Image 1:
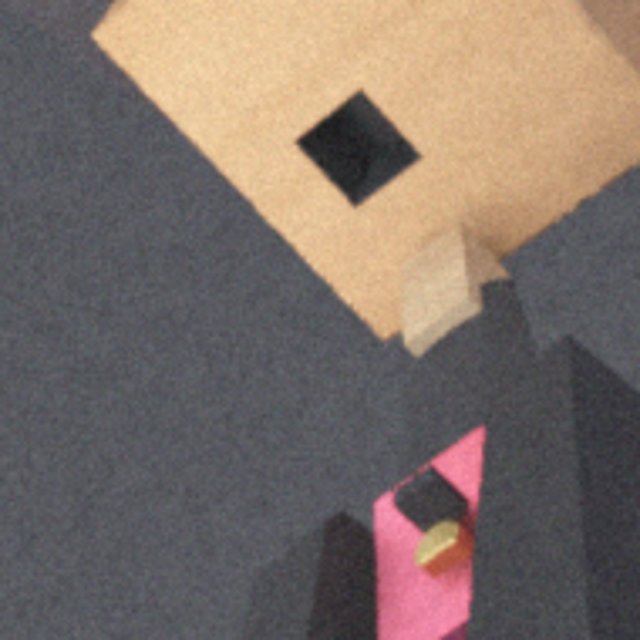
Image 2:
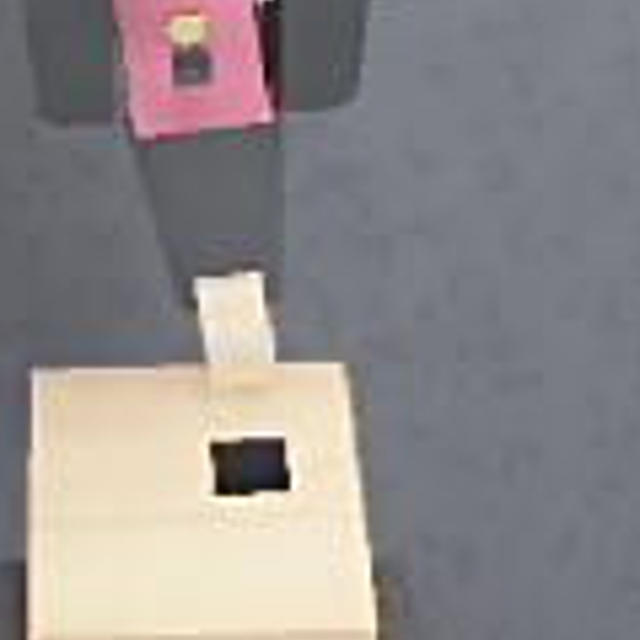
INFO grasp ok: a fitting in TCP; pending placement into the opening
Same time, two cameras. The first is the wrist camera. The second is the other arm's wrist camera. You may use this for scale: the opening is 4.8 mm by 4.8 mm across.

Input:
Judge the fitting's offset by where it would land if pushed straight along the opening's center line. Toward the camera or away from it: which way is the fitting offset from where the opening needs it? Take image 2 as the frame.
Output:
Away

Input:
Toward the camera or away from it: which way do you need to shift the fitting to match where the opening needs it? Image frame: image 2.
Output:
Toward

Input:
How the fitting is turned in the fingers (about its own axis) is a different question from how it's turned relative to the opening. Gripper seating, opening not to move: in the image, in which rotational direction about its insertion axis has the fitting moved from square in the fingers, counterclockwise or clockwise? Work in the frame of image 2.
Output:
Clockwise

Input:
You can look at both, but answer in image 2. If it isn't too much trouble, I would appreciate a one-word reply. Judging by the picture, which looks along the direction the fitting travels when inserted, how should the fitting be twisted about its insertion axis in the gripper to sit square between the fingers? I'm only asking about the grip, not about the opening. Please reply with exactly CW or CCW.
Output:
CCW

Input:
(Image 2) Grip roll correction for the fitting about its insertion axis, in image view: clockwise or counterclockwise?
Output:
counterclockwise

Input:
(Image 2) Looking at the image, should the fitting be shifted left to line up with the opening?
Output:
No

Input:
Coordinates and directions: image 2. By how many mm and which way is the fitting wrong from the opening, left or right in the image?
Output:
1 mm left

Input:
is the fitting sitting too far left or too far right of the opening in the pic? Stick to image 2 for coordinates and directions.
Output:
too far left

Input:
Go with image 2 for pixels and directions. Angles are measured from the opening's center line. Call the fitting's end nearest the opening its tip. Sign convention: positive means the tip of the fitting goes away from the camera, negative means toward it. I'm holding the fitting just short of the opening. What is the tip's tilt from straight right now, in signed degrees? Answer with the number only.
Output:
-5

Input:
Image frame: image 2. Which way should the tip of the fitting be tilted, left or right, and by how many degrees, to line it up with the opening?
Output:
Left, 8 degrees

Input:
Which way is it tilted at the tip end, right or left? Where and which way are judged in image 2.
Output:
right

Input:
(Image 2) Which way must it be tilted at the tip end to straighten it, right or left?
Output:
left
